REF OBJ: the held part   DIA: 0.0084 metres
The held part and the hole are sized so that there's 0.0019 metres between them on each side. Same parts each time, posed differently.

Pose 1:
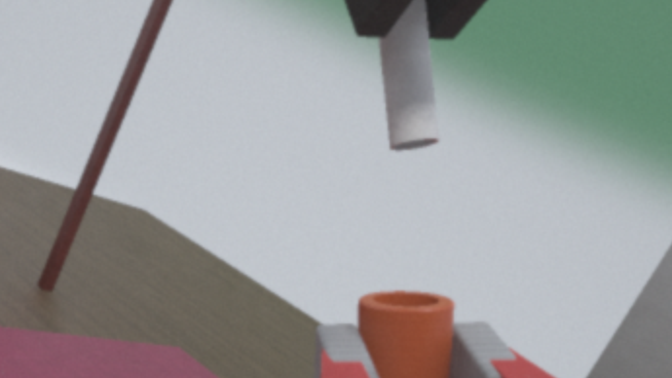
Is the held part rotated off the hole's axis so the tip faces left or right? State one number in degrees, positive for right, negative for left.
9
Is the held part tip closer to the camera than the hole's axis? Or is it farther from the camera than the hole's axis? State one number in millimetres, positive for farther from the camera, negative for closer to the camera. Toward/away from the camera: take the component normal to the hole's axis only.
-2.3
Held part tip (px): (414, 144)

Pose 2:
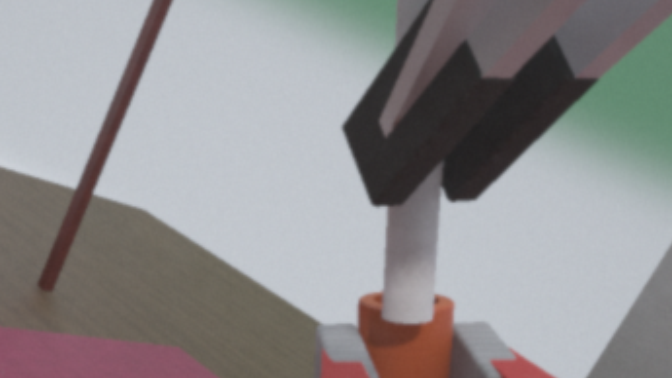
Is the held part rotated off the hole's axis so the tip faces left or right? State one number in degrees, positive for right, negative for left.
0
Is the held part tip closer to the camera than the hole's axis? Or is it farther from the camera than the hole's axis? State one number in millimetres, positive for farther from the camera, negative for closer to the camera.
-15.5
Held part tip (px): (407, 317)

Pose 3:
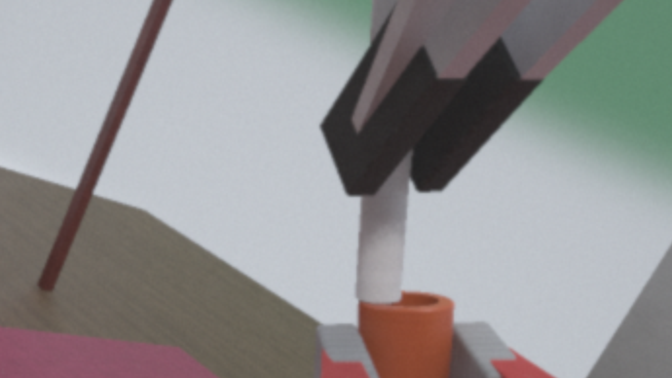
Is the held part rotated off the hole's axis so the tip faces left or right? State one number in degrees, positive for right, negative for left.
-1
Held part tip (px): (377, 297)

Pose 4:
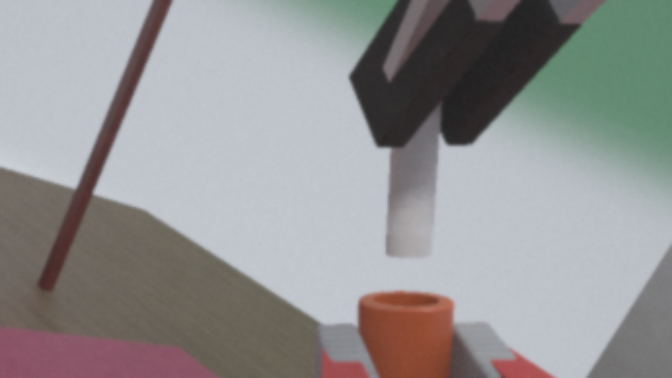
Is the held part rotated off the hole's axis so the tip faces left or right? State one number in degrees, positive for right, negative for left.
0
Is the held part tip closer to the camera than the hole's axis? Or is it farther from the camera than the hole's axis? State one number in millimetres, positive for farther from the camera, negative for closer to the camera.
0.0
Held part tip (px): (408, 254)
